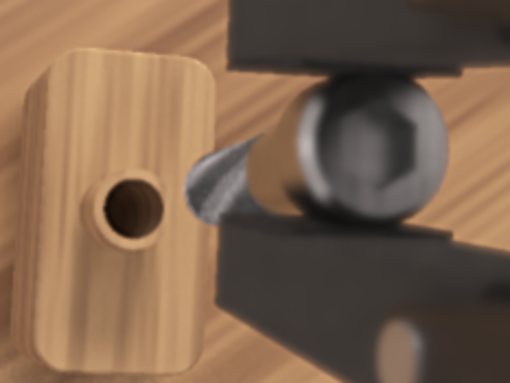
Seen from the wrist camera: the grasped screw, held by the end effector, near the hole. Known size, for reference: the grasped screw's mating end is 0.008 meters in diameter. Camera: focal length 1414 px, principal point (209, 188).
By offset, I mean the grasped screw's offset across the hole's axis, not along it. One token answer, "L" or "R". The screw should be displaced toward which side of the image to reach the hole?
L

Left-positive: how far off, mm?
-0.7 mm
